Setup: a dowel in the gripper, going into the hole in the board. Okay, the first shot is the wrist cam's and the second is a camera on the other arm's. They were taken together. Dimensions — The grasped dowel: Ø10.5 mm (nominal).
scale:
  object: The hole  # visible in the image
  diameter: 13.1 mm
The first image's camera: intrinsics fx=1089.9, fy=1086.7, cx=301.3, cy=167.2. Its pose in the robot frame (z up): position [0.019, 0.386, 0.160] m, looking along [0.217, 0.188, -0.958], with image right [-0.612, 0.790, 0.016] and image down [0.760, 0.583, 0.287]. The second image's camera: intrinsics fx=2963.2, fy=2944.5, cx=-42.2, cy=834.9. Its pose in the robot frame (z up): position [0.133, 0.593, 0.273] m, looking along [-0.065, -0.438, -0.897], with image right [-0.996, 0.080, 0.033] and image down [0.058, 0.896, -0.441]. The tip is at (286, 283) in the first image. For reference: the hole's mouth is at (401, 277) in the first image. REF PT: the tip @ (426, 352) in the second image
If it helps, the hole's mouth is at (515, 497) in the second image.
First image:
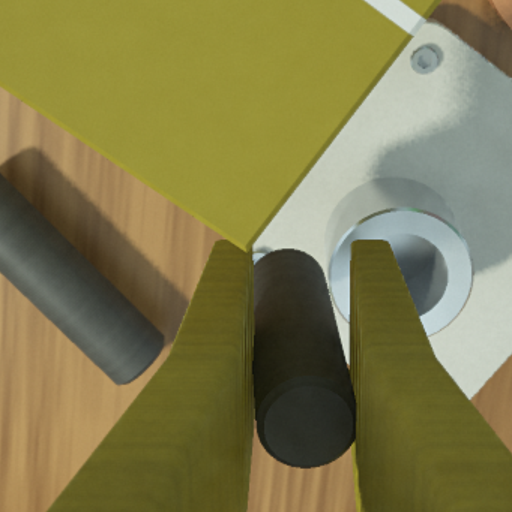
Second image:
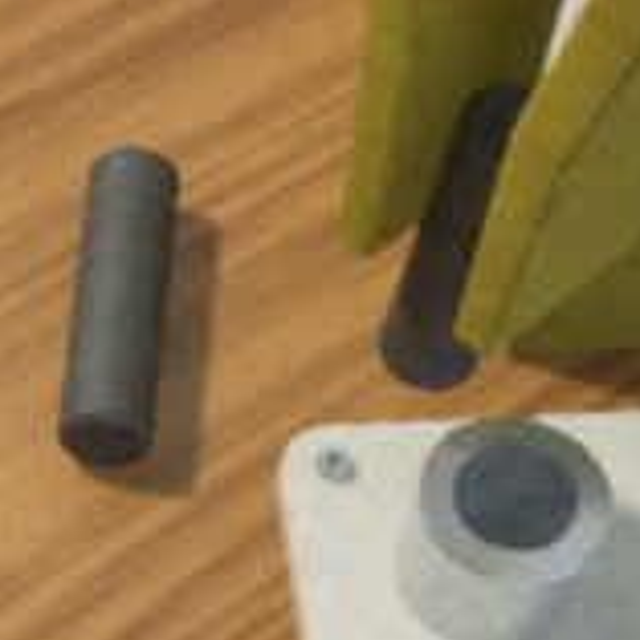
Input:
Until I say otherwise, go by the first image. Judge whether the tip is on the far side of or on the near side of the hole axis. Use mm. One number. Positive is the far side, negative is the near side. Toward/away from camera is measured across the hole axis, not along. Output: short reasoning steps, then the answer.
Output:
The first image: tip at (286, 283), hole at (401, 277)
The second image: tip at (426, 352), hole at (515, 497)
Let g be the gap along the axis, d the offset away from the first image's camera, and s the offset to the right in the first image
s ≈ -15.6 mm
In the first image it looks -3.1 mm out along the axis: 0.39 g + 0.91 d + 0.12 s = -3.1
In the second image it looks 10.9 mm out along the axis: 0.57 g - 0.78 d - 0.25 s = 10.9
Solving: g = 6.6 mm, d = -4.2 mm
=> -4.2
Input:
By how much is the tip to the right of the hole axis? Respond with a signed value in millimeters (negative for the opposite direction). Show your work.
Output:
Tip at (286, 283), hole at (401, 277)
Gap along the axis ≈ 6.5 mm
Pushed straight in, it lands at (286, 265)
Its miss has a component of 112.2 px left
Scale that way ≈ 7.21 px/mm
Offset = 112.2 / 7.21 = 15.6 mm
=> -15.6
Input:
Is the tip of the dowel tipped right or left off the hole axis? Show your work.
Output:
Tip at (286, 283)
30 mm back along its center line: (303, 390)
If it were straight, that would be at (287, 392)
The difference has a component of 16.1 px right
At about 9.4 px/mm, that's 16.1 / 9.4 = 1.7 mm
Its rear end leans asin(1.7 / 30) = 3° that way, so its tip points left
=> left
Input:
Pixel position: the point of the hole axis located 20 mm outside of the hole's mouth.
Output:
(418, 340)
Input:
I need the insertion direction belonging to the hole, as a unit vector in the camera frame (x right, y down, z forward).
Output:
[-0.02, -0.29, 0.96]
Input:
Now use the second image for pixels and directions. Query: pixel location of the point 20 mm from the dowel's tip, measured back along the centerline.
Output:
(472, 237)
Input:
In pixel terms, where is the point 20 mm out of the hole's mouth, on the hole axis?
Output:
(557, 384)
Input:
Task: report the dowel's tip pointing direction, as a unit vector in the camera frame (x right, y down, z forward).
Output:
[-0.08, 0.41, 0.91]
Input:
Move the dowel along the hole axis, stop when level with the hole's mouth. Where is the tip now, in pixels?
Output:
(415, 388)
